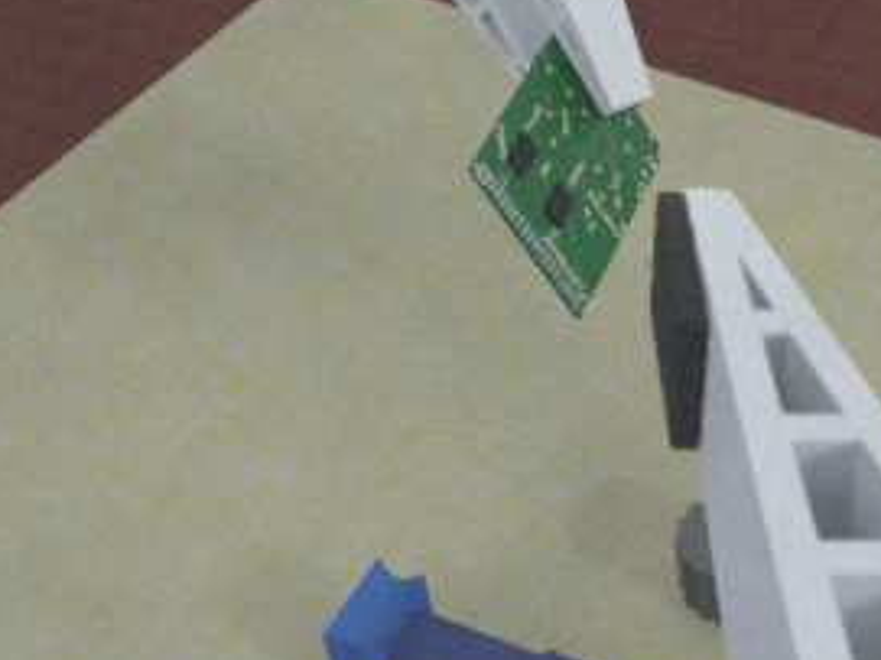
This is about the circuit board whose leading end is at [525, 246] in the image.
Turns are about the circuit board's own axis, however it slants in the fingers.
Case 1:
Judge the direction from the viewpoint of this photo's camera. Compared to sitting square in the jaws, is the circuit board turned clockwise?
Yes

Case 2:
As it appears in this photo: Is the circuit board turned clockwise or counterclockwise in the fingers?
Clockwise

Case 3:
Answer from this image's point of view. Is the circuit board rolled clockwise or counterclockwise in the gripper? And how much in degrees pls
20° clockwise
